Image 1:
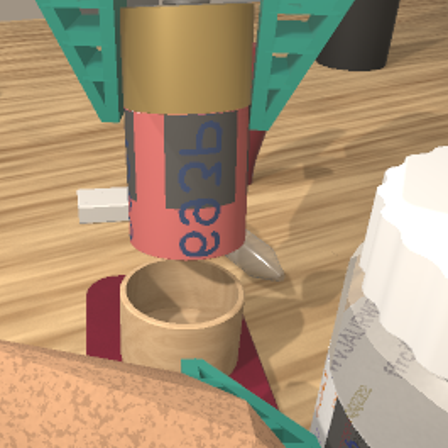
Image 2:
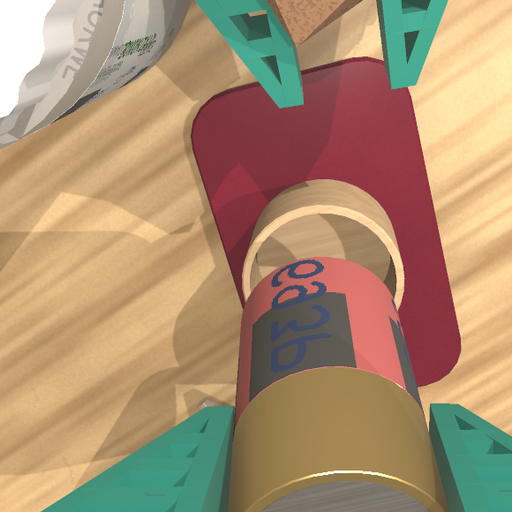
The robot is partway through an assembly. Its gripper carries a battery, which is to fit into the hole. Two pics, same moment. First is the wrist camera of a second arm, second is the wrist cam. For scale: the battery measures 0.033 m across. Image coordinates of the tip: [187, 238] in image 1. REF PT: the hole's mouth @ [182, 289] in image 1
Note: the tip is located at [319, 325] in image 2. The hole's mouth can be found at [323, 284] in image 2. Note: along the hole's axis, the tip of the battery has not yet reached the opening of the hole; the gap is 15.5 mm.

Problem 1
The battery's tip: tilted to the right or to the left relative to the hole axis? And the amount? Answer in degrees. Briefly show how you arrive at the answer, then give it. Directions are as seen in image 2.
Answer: Tip at [319, 325]
50 mm back along its center line: [336, 501]
If it were straight, that would be at [316, 463]
The difference has a component of 21.3 px to the right
At about 6.56 px/mm, that's 21.3 / 6.56 = 3.2 mm
Its back end leans asin(3.2 / 50) = 4° that way, so its tip points to the left
Answer: 4 degrees left
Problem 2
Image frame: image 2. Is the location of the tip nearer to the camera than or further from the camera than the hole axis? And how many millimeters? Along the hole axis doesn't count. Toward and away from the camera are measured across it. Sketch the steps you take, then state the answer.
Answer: Image 2: tip at [319, 325], hole at [323, 284]
Image 1: tip at [187, 238], hole at [182, 289]
Let g be the gap along the axis, d the offset away from image 2's camera, and s the offset to the right in image 2
s ≈ -0.5 mm
In image 2 it looks 8.6 mm out along the axis: 0.37 g + 0.93 d = 8.6
In image 1 it looks 14.5 mm out along the axis: 0.82 g + 0.57 d + 0.06 s = 14.5
Solving: g = 15.6 mm, d = 3.0 mm
Answer: 3.0 mm further
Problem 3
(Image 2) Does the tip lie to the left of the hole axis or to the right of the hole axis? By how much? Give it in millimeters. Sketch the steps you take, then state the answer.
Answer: Tip at [319, 325], hole at [323, 284]
Gap along the axis ≈ 15.5 mm
Pushed straight in, it lands at [320, 296]
Its miss has a component of 2.2 px to the left
Scale that way ≈ 4.38 px/mm
Offset = 2.2 / 4.38 = 0.5 mm
Answer: 0.5 mm left
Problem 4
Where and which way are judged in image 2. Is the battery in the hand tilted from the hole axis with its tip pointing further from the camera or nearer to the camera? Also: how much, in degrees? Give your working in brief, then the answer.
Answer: Tip at [319, 325]
50 mm back along its center line: [336, 501]
If it were straight, that would be at [316, 463]
The difference has a component of 39.6 px further from the camera
At about 5.48 px/mm, that's 39.6 / 5.48 = 7.2 mm
Its back end leans asin(7.2 / 50) = 8° that way, so its tip points nearer to the camera
Answer: 8 degrees nearer
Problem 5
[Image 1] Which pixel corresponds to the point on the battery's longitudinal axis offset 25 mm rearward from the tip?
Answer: [186, 151]
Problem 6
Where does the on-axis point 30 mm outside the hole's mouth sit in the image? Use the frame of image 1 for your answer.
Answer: [186, 197]
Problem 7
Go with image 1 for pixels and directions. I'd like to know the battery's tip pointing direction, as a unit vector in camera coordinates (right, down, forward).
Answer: [0.03, 0.91, 0.41]
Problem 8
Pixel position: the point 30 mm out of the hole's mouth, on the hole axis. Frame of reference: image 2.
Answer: [322, 341]
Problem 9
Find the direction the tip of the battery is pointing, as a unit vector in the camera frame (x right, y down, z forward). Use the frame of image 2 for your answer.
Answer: [-0.07, -0.50, 0.86]
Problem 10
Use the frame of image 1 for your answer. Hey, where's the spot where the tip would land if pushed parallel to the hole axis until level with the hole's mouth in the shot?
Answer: [185, 283]
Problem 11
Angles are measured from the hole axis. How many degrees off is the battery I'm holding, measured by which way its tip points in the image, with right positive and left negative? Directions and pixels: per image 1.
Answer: 3°
